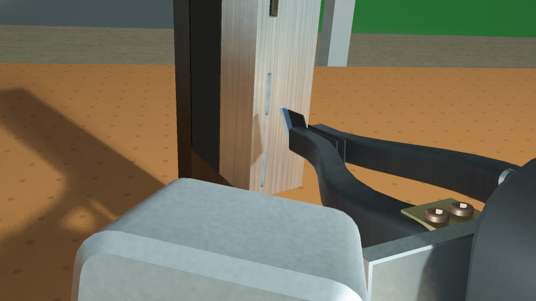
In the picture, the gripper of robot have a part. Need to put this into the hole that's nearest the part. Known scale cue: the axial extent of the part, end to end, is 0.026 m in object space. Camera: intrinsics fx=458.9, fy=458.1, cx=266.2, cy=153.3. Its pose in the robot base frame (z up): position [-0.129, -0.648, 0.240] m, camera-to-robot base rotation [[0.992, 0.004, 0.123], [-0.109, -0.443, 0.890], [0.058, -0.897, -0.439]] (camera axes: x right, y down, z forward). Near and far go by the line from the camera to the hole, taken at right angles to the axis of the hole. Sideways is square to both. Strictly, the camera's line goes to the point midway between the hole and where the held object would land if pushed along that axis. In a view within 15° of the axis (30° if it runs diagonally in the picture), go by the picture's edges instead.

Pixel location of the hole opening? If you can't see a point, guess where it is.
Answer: (268, 94)

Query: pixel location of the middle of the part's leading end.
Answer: (285, 126)

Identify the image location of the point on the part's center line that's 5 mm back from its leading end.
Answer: (289, 128)

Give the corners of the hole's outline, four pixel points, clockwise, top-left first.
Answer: (268, 73), (271, 73), (268, 115), (265, 115)

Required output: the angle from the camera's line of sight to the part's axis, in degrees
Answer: 29 deg

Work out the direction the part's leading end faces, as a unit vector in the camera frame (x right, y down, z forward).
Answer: [-0.40, -0.26, 0.88]

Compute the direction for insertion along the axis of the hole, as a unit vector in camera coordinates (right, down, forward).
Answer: [-0.54, -0.40, 0.74]

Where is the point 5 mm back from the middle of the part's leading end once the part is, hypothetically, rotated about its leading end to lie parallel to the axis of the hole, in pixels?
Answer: (290, 129)

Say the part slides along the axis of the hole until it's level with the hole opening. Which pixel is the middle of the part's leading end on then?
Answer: (267, 115)

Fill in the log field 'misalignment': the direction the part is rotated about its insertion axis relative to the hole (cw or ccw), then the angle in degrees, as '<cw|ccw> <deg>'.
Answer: ccw 15

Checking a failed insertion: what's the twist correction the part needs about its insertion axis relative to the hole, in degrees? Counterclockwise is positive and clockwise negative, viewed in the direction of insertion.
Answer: -15°

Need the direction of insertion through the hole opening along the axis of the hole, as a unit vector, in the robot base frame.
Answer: [-0.44, 0.90, 0.00]

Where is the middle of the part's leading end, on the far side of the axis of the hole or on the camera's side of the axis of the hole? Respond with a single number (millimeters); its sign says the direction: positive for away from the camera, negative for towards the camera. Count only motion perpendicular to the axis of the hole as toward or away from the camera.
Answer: 7

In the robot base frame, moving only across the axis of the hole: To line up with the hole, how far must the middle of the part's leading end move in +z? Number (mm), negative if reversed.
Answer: 12

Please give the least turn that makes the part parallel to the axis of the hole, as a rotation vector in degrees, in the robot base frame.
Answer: [9, 5, 9]

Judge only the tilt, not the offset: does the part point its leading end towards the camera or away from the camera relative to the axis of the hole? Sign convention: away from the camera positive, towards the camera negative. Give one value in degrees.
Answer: 13

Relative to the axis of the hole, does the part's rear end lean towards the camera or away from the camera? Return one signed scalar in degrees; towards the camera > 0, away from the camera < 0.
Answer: 13

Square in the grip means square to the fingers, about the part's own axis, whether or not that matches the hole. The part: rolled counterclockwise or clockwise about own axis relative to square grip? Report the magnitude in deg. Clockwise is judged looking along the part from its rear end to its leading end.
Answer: Counterclockwise, 15 deg
